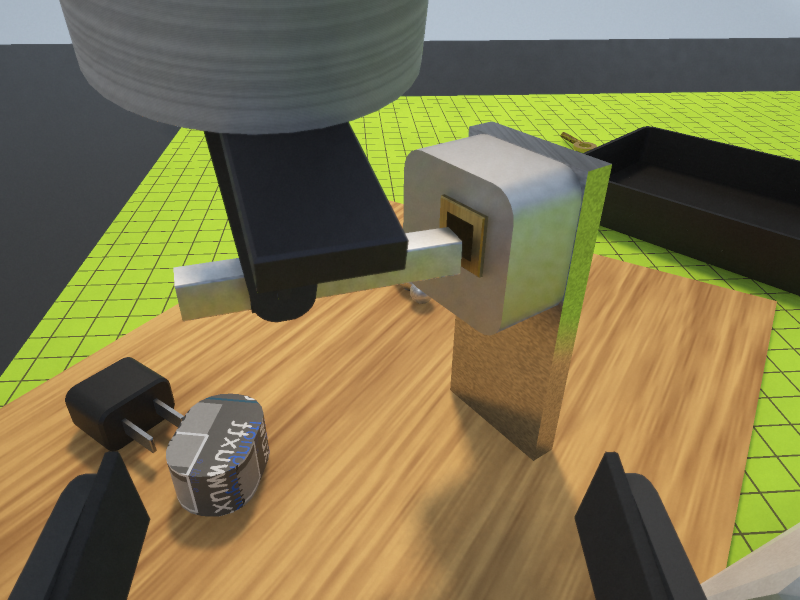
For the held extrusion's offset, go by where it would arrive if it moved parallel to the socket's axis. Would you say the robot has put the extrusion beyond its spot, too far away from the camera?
Yes
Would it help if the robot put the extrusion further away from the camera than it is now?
No
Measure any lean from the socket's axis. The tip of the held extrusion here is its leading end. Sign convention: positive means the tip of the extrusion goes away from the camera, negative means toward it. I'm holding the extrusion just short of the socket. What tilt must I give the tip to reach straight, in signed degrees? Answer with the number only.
14
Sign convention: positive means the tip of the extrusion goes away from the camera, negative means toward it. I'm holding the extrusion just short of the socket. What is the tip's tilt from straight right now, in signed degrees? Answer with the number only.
-14
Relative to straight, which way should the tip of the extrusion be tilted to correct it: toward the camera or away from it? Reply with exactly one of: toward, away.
away
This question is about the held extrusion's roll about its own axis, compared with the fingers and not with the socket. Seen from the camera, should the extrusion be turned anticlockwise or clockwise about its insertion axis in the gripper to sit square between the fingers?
Clockwise
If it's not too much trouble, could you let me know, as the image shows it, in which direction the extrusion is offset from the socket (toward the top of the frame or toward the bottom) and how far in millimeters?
Toward the bottom of the frame, 3 mm
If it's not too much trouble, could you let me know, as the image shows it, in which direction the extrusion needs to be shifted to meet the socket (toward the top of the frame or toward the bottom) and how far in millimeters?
Toward the top of the frame, 3 mm
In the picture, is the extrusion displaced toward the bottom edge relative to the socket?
Yes
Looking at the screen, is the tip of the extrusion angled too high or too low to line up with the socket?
Too low
